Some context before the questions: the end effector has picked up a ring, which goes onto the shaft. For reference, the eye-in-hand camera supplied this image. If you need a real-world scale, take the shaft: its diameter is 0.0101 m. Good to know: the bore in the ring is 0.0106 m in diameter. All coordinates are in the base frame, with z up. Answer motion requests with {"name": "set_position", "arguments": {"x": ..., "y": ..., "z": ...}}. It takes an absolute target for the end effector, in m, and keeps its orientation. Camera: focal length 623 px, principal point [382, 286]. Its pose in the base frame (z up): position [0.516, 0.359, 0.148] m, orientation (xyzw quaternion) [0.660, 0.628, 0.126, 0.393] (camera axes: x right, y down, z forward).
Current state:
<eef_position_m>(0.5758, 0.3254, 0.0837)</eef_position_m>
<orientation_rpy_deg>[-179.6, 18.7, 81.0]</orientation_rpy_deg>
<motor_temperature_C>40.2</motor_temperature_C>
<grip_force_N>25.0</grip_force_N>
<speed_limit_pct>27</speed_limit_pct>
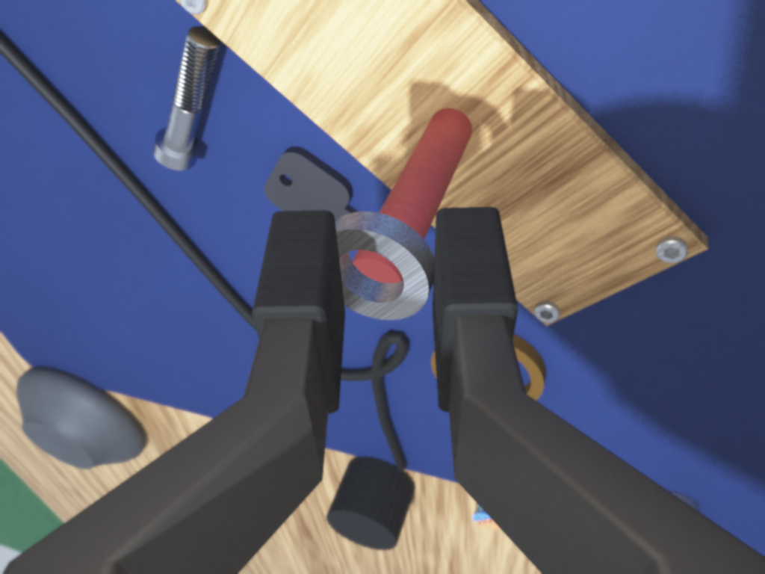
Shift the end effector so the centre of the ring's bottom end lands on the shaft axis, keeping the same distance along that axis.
{"name": "set_position", "arguments": {"x": 0.5868, "y": 0.3199, "z": 0.0837}}
